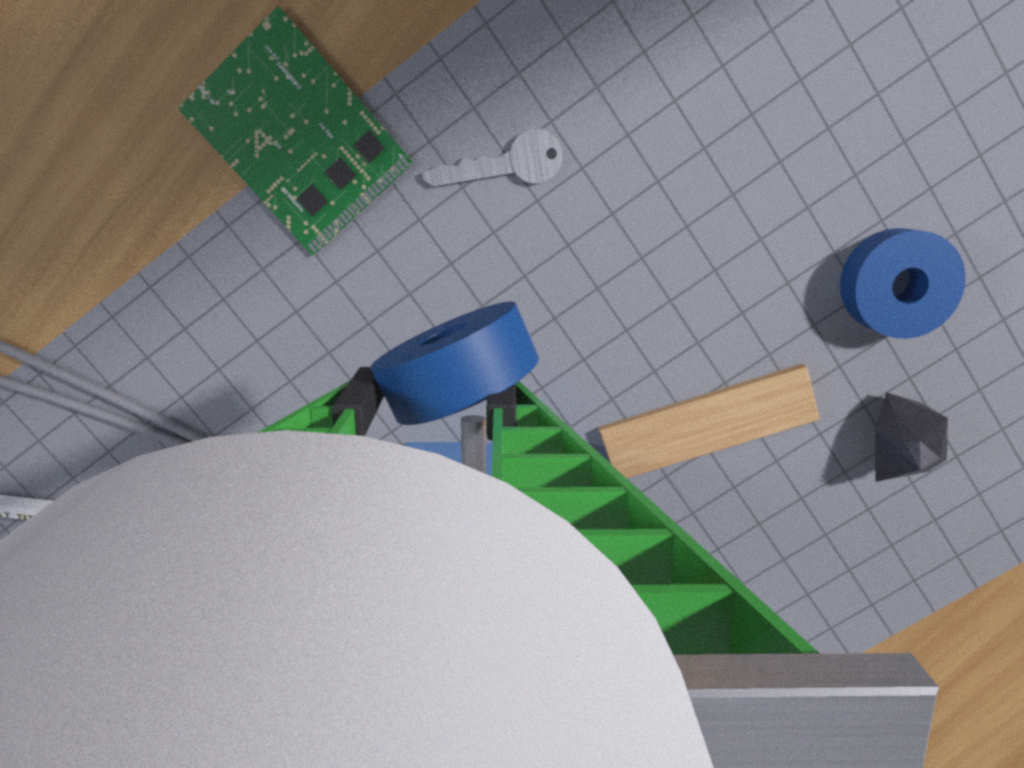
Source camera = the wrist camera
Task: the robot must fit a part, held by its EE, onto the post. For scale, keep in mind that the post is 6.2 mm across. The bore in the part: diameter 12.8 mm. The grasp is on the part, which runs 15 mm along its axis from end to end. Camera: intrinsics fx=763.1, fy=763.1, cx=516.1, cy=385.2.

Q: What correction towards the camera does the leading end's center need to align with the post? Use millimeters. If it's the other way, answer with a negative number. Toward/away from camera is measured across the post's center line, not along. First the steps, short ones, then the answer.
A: Leading end at [467, 388], post at [473, 418]
Gap along the axis ≈ 7.4 mm
Pushed straight on, it lands at [468, 417]
Its miss has a component of 1.3 px farther from the camera
Scale that way ≈ 1.24 px/mm
Offset = 1.3 / 1.24 = 1.0 mm
=> 1.0

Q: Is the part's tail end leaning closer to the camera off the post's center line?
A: No

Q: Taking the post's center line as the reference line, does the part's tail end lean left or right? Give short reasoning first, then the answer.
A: Leading end at [467, 388]
10 mm back along its center line: [450, 351]
If it were straight, that would be at [467, 348]
The difference has a component of 16.3 px left
At about 4.18 px/mm, that's 16.3 / 4.18 = 3.9 mm
Its tail end leans asin(3.9 / 10) = 23° that way, so its leading end points right
=> Left

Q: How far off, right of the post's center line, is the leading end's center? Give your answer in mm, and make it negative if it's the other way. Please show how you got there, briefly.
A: Leading end at [467, 388], post at [473, 418]
Gap along the axis ≈ 7.4 mm
Pushed straight on, it lands at [468, 417]
Its miss has a component of 4.9 px left
Scale that way ≈ 4.08 px/mm
Offset = 4.9 / 4.08 = 1.2 mm
=> -1.2

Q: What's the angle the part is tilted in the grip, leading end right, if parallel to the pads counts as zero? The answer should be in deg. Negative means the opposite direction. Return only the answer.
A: 23

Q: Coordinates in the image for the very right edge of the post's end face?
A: [485, 418]

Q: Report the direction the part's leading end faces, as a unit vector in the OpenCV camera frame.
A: [0.39, 0.89, 0.24]

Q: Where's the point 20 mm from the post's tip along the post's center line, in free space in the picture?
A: [471, 338]
